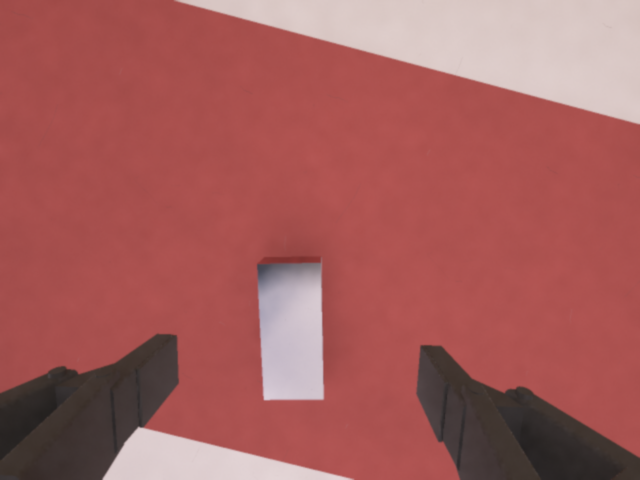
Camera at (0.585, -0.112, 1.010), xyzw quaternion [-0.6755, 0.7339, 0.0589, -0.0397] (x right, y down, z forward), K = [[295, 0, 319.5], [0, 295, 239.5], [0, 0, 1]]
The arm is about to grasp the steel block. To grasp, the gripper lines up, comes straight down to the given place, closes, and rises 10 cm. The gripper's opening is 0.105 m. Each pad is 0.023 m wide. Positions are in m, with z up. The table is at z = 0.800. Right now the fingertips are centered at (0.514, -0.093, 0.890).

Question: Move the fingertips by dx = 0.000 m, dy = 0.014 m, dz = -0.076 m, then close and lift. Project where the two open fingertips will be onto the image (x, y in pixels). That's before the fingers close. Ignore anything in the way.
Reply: (212, 302) and (363, 308)

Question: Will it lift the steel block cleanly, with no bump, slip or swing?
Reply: Yes

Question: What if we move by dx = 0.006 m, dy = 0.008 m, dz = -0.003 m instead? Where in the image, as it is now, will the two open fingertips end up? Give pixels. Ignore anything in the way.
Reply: (161, 344) and (396, 354)

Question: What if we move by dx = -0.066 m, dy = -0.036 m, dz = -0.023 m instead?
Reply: (283, 445) and (478, 455)

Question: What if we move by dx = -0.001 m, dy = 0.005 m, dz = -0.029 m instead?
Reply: (195, 331) and (390, 340)

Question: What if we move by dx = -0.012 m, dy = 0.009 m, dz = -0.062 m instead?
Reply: (214, 325) and (374, 332)
